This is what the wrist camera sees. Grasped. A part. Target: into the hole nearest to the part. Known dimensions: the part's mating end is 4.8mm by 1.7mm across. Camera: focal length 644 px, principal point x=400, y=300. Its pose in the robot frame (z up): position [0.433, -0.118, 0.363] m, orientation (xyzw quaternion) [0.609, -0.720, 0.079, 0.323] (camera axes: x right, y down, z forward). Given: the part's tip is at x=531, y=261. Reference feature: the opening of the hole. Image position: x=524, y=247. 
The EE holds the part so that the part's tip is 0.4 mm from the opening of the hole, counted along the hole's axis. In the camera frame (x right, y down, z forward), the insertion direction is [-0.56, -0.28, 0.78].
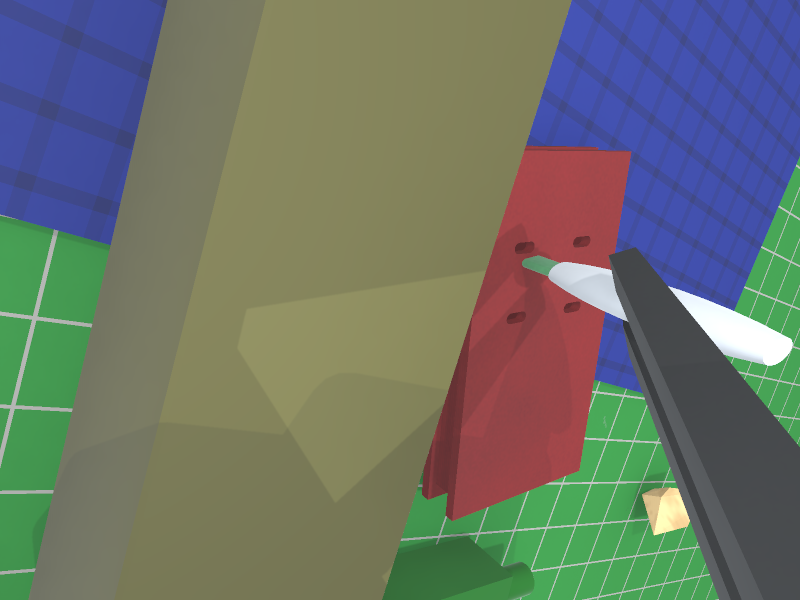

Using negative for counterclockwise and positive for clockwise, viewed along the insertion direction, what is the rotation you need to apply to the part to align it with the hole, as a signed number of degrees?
+9°
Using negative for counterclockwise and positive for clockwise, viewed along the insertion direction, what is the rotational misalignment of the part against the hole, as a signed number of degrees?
-9°
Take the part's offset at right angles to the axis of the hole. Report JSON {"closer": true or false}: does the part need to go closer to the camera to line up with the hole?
{"closer": true}
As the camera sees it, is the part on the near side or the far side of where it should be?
the far side
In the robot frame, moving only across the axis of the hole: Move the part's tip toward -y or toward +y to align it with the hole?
+y
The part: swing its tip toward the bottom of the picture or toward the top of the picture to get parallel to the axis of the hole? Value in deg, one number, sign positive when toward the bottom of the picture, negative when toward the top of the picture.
1
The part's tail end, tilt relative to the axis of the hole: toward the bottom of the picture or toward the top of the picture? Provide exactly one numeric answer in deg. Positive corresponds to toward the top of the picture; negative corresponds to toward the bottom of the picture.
-1
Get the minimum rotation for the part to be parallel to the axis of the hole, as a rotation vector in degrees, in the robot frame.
[6, -1, 0]
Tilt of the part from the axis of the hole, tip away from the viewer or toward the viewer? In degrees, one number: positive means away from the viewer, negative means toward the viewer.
5
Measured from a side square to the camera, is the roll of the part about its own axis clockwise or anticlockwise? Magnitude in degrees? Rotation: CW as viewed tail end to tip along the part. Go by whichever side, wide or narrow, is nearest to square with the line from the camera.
anticlockwise, 28°
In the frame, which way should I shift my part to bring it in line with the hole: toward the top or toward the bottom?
top
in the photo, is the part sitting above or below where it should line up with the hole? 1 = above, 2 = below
2
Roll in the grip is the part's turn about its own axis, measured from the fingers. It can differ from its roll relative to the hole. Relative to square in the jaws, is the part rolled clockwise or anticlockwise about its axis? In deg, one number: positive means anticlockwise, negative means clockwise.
-19
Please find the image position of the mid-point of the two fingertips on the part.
x=629, y=299
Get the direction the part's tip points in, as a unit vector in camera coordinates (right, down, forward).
[-0.48, -0.29, 0.83]
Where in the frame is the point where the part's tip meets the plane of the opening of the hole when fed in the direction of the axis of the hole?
x=529, y=260
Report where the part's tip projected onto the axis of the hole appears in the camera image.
x=526, y=248
